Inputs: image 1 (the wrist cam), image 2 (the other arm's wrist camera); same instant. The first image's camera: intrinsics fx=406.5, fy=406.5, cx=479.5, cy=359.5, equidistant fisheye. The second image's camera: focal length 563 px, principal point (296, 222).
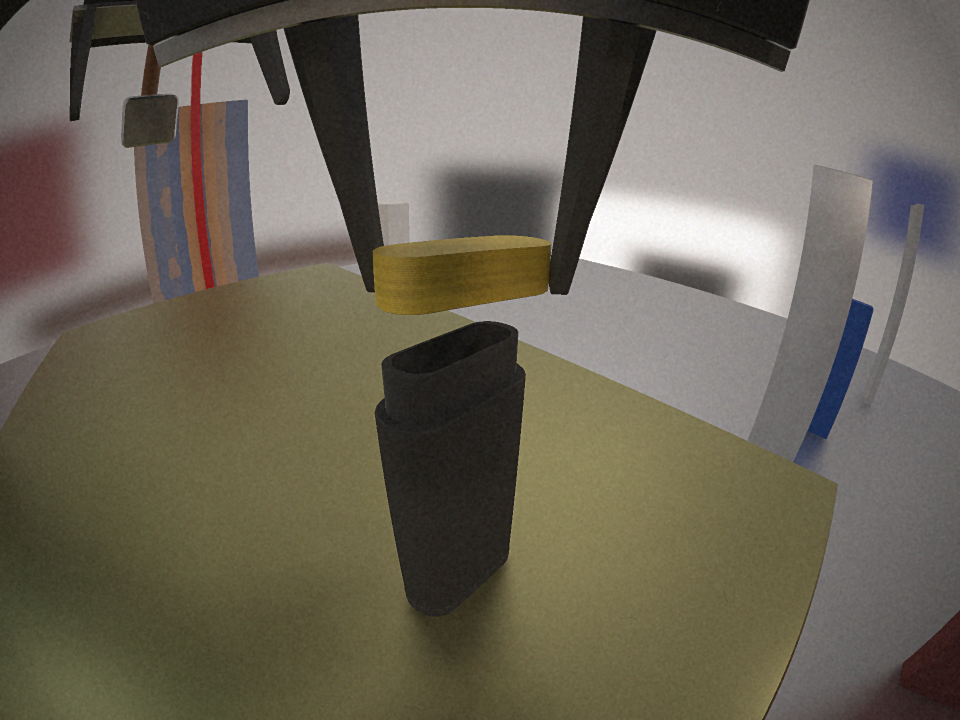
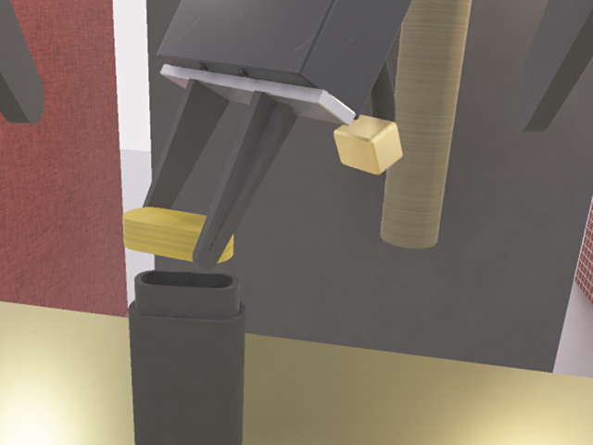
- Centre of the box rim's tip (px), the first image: (455, 345)
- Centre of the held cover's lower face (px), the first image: (467, 293)
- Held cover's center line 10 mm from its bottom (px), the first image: (467, 260)
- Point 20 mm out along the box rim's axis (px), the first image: (455, 281)
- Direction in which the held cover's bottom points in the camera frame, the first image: [-0.02, 0.90, 0.43]
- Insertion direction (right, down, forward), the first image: [-0.02, 0.90, 0.43]
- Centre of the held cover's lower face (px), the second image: (178, 248)
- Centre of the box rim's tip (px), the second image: (187, 279)
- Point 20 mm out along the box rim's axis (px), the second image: (186, 241)
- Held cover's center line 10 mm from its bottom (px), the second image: (177, 229)
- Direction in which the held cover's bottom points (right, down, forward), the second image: [-0.05, 0.95, 0.32]
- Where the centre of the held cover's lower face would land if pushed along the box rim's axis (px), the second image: (178, 278)
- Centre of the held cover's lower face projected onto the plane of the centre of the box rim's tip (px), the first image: (466, 341)
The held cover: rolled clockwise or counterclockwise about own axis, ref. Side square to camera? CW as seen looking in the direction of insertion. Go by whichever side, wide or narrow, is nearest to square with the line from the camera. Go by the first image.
Counterclockwise
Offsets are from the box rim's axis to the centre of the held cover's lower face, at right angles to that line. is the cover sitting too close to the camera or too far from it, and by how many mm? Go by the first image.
too far from the camera, 2.7 mm
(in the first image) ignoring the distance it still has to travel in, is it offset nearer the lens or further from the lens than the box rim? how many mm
further from the lens, 2.7 mm
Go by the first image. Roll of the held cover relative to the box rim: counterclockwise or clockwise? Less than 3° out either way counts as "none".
Clockwise
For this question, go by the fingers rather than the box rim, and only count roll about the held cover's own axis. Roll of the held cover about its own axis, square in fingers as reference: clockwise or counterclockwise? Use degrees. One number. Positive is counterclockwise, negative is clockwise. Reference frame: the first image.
31
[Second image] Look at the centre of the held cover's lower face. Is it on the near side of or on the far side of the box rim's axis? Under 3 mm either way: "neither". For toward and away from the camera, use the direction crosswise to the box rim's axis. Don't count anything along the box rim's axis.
neither
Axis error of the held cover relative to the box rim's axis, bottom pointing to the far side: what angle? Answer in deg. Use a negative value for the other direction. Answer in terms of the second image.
0
